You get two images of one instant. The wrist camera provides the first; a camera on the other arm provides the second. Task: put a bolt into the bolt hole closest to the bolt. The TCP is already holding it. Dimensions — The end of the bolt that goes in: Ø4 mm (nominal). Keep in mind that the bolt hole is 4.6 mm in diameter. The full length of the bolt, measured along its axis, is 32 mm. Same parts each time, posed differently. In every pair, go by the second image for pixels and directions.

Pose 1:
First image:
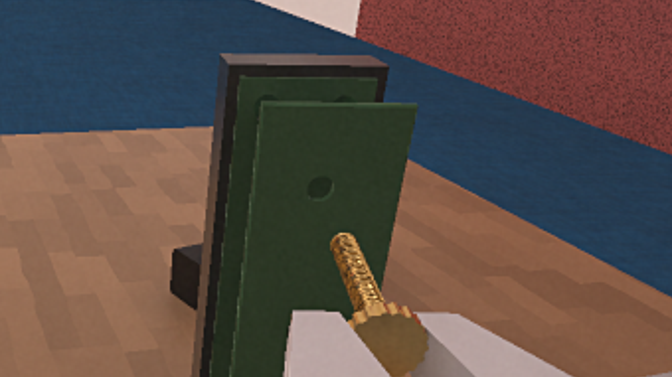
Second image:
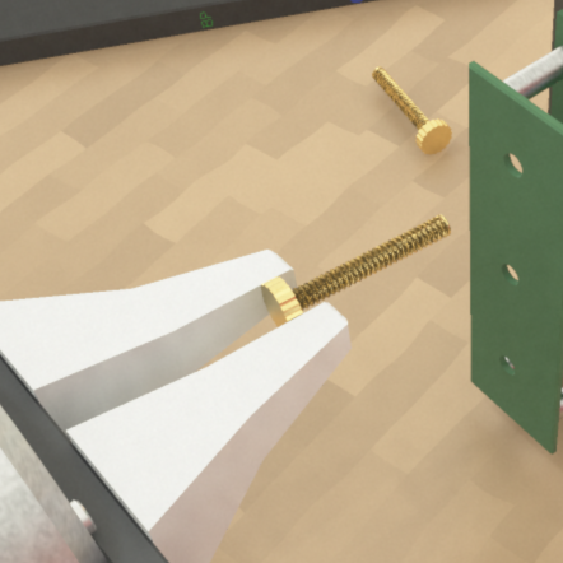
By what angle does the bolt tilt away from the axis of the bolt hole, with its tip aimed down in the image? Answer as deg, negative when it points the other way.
5
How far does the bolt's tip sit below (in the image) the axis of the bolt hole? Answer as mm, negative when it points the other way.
2.2
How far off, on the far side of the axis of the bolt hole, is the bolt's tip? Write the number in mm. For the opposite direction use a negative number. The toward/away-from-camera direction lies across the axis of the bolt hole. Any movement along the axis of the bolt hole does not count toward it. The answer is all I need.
2.9
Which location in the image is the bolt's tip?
(445, 224)
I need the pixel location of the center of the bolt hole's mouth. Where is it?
(513, 165)
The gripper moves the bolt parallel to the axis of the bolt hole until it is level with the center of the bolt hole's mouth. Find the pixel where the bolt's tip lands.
(512, 181)
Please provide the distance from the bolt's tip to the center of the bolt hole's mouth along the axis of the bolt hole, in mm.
15.3

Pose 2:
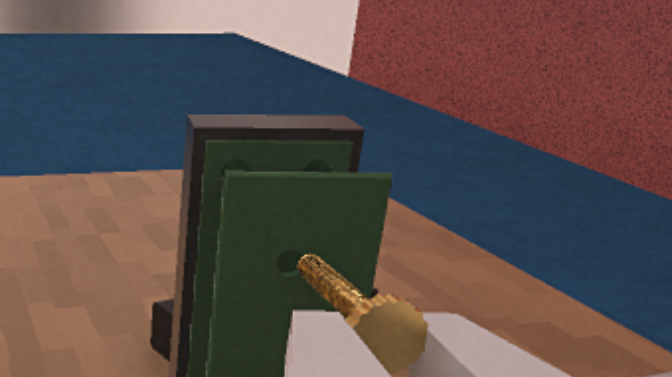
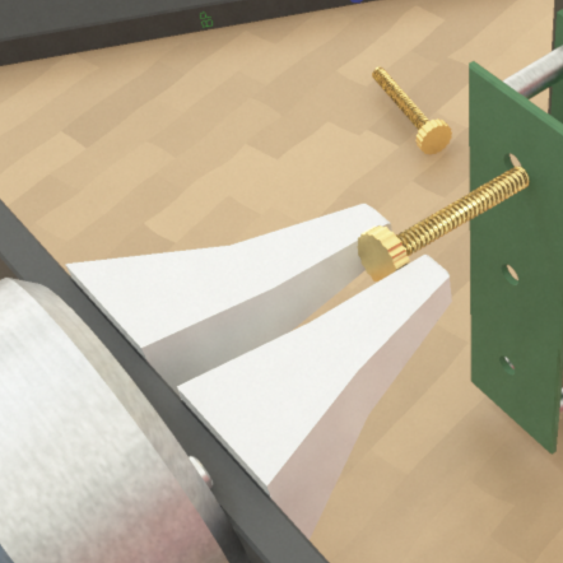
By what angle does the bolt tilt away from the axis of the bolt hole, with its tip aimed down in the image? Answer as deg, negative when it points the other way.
2
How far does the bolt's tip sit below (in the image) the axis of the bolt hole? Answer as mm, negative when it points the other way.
2.3
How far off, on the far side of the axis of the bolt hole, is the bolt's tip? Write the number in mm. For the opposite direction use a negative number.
-1.7
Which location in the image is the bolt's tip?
(522, 176)
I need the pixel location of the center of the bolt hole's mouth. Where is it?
(513, 165)
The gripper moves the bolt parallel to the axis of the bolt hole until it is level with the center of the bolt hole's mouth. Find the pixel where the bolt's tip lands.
(524, 174)
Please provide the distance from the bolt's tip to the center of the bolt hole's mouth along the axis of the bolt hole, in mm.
0.6

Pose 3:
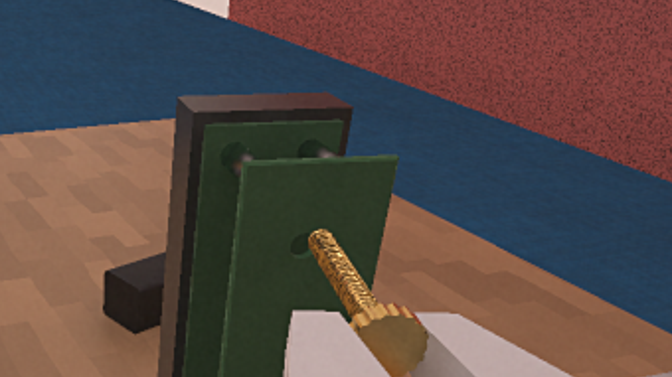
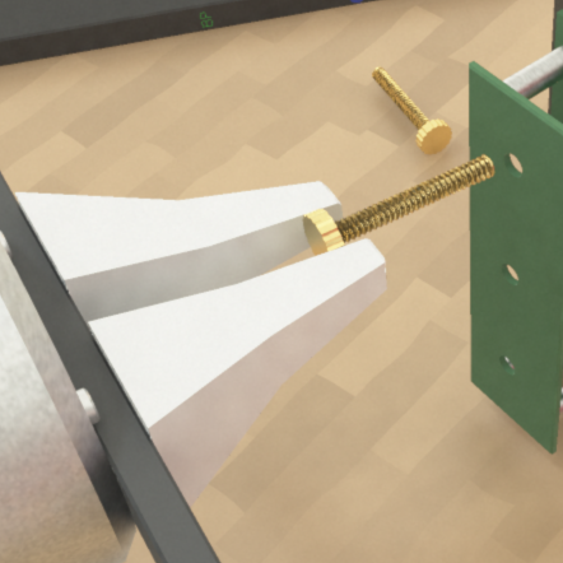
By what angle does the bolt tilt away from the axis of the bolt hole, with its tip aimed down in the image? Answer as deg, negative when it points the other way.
7
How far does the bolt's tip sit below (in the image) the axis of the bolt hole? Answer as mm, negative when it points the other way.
-2.2
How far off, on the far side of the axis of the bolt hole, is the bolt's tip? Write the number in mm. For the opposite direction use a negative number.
-2.7
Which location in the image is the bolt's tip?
(489, 165)
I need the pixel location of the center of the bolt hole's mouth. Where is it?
(513, 165)
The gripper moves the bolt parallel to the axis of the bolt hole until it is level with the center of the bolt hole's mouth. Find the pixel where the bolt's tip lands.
(513, 149)
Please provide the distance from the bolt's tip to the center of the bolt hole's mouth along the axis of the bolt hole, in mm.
5.4

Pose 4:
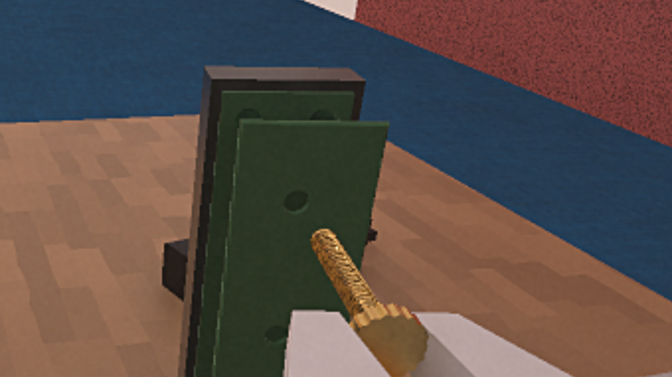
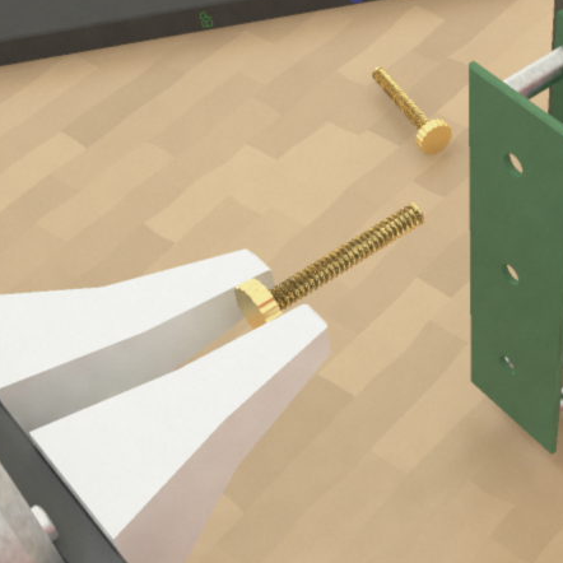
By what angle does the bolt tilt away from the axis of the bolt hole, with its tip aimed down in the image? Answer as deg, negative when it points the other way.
1
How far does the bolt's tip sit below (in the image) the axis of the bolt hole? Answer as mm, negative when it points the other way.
-1.8
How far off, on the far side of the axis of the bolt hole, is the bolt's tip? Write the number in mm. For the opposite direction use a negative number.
-0.8
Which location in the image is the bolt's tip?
(417, 213)
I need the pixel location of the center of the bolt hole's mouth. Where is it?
(513, 165)
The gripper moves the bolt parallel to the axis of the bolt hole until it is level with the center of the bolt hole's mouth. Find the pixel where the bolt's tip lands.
(509, 154)
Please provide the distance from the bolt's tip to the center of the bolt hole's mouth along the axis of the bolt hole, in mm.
20.2

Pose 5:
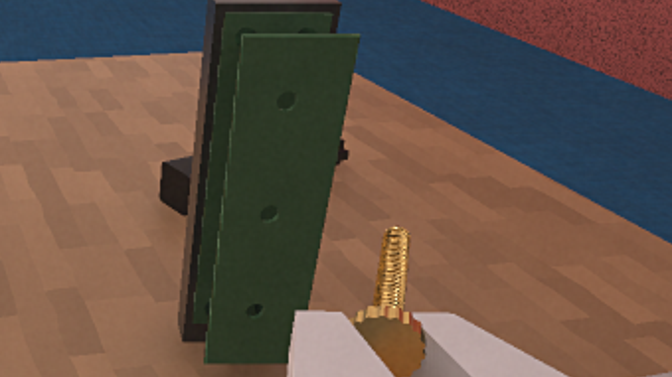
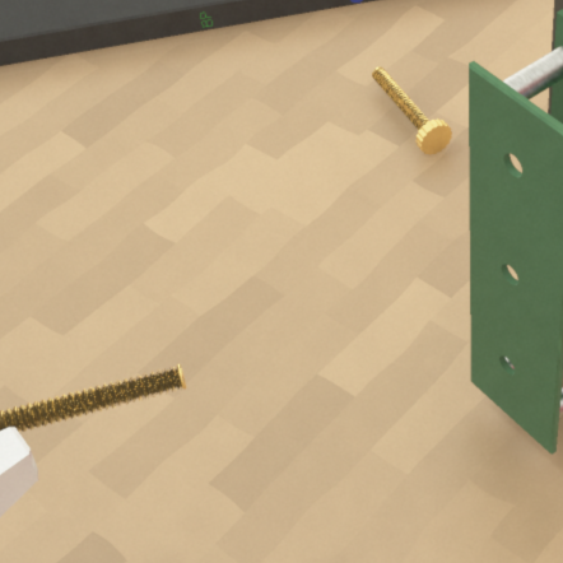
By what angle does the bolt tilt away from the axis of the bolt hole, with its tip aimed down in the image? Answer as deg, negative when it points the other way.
18
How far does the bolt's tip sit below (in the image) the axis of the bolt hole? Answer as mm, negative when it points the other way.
0.2
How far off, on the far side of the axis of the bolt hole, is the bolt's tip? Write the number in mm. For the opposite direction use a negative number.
-0.1
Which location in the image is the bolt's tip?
(183, 376)
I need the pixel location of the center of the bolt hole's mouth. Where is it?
(513, 165)
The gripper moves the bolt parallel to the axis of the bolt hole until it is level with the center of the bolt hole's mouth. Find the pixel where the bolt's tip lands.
(513, 166)
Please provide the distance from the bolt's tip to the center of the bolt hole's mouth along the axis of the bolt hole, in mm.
66.0

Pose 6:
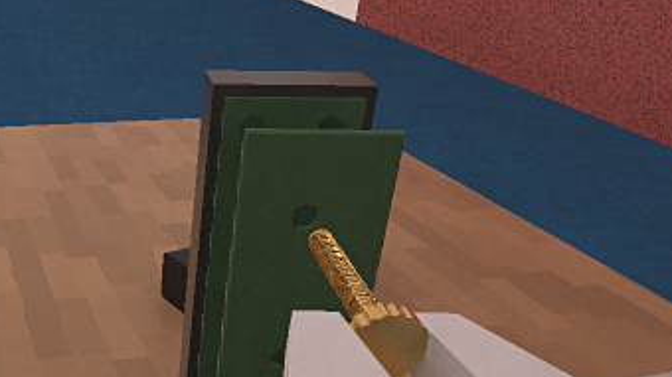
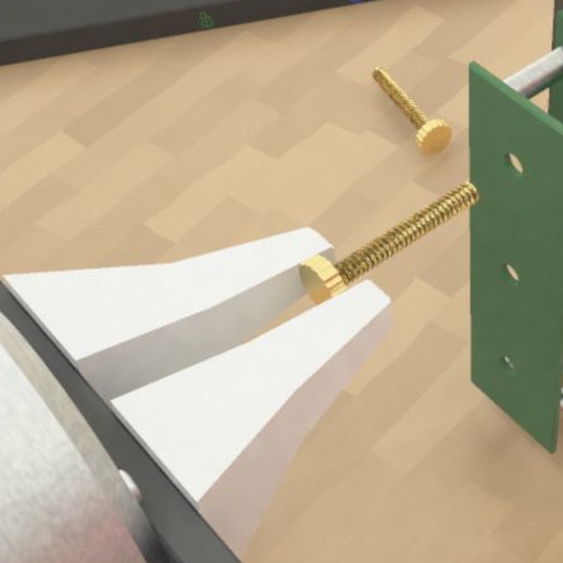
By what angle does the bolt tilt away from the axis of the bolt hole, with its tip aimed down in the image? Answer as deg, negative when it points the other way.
0
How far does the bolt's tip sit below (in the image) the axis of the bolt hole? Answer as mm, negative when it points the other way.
0.0
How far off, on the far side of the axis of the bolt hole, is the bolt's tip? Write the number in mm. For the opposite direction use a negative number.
0.0
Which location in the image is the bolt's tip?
(471, 191)
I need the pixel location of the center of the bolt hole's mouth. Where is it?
(513, 165)
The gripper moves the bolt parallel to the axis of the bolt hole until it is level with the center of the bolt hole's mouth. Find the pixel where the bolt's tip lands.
(513, 165)
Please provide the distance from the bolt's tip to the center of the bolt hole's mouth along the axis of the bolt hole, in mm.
9.3
